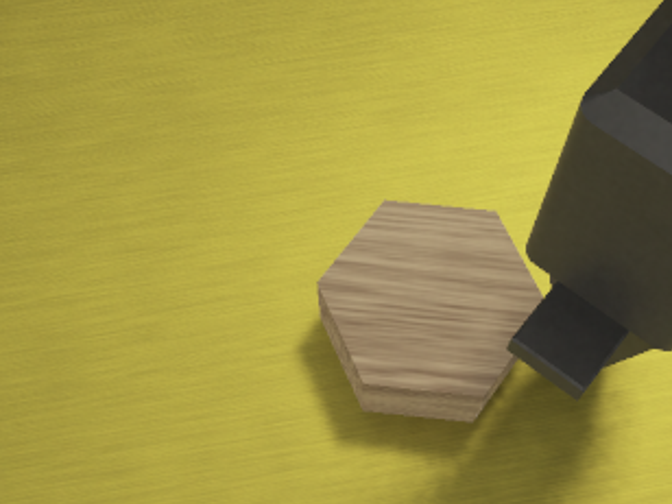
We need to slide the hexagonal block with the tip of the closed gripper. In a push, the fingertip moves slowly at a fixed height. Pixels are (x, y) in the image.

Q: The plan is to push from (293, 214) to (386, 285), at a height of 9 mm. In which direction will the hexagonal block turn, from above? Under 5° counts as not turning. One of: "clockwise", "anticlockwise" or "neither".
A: neither
